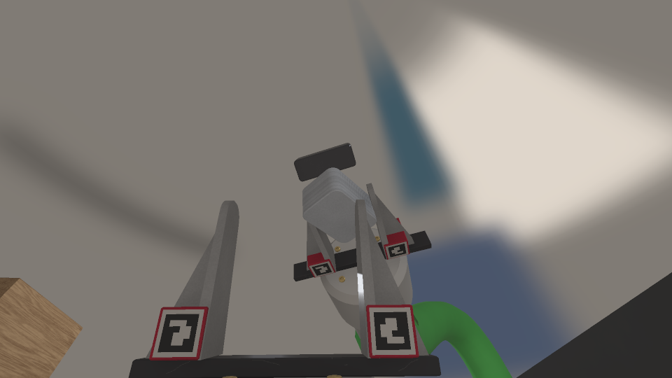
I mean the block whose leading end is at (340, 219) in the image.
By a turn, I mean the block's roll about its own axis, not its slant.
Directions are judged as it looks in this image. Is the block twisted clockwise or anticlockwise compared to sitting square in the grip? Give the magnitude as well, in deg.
27 degrees anticlockwise

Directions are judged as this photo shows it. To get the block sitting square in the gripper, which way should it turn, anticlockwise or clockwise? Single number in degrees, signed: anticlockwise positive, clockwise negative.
-27

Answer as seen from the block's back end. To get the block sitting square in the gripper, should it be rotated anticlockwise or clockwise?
anticlockwise

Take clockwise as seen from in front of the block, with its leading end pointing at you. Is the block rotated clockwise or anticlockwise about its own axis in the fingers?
anticlockwise

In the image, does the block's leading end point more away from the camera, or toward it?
toward
